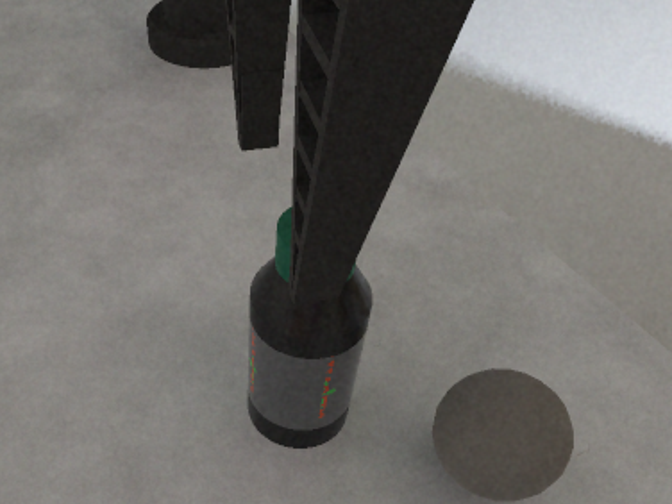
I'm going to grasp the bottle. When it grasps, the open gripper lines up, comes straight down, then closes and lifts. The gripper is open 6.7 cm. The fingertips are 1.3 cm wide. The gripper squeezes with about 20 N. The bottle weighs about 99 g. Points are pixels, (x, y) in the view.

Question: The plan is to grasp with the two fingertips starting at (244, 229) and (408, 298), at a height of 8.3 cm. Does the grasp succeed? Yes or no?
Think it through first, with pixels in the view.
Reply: Way in: clear.
The fingers overlap it by 2.1 cm from their tips.
Width at the pads: 3.2 cm
Once gripped, the pads press on it about 30° from head-on.
Weight: about 99 g
Center of mass: (305, 341), 0.8 cm horizontally from the middle of where it's gripped
The pads can hold that.
Answer: Yes
